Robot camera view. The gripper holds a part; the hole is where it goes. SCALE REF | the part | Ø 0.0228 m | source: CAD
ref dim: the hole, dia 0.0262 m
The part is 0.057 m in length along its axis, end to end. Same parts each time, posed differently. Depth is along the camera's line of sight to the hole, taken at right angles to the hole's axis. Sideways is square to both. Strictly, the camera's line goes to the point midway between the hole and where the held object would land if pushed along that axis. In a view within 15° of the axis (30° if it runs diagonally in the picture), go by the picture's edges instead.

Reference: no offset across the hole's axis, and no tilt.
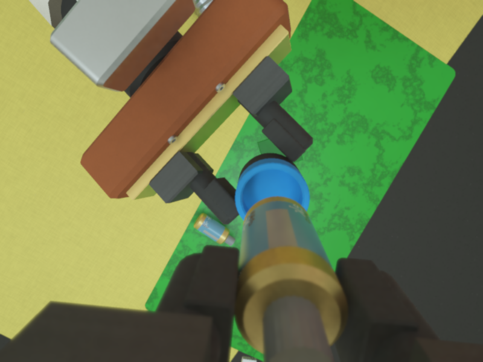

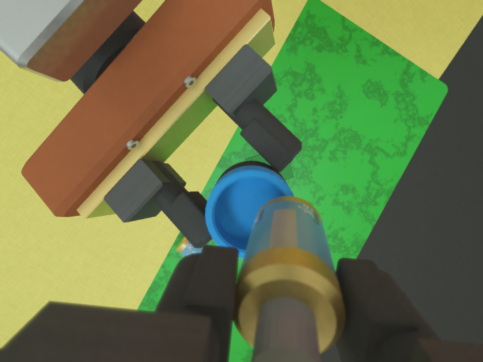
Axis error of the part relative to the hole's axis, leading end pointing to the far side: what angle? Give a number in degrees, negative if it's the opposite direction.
-3
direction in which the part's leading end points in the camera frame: [0.15, -0.26, 0.95]
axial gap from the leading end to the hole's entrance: 2 mm

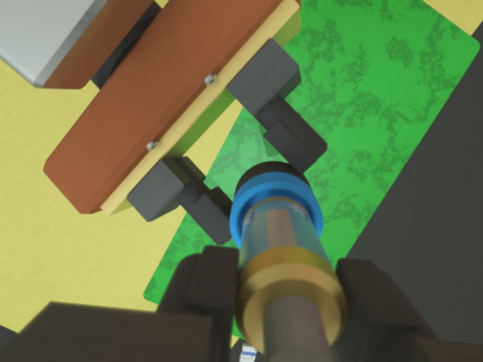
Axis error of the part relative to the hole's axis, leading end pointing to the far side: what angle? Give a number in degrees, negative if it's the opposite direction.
5
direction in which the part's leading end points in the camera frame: [0.05, -0.25, 0.97]
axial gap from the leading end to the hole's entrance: 1 mm

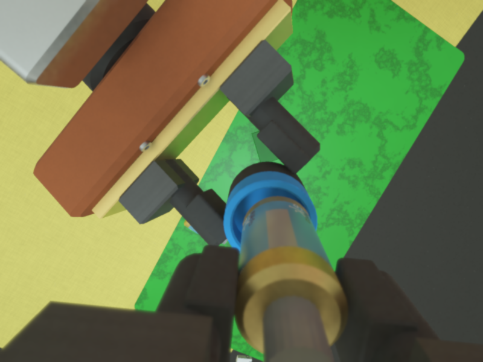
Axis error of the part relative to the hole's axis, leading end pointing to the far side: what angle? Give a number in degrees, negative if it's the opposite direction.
3
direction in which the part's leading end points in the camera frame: [0.05, -0.25, 0.97]
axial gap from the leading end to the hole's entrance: 1 mm

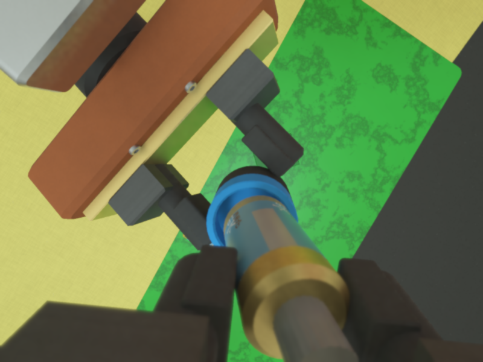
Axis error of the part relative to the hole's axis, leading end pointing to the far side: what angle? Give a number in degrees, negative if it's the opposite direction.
-1
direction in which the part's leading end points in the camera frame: [-0.15, -0.26, 0.95]
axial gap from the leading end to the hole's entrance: 3 mm

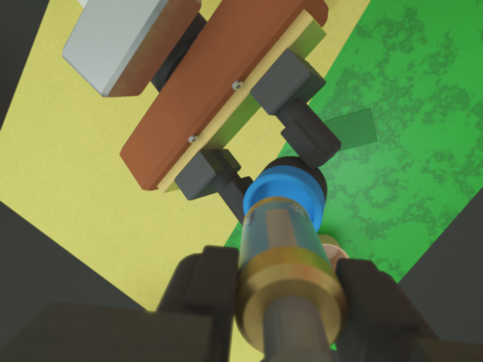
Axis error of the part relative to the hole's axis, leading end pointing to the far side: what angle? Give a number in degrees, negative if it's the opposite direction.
12
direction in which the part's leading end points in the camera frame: [0.05, -0.25, 0.97]
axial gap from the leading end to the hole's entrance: 18 mm

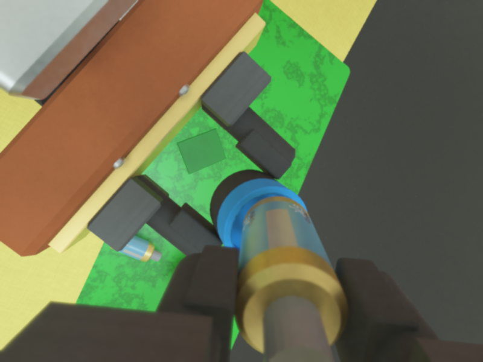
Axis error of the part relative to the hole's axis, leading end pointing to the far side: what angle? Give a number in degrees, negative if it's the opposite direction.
14
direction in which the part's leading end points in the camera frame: [0.05, -0.25, 0.97]
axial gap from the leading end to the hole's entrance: 3 mm

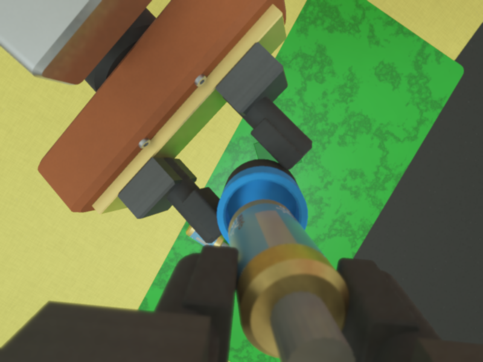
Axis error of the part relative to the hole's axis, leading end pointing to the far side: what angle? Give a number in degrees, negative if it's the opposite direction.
2
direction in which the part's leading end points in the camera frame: [-0.10, -0.21, 0.97]
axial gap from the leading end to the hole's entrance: 4 mm
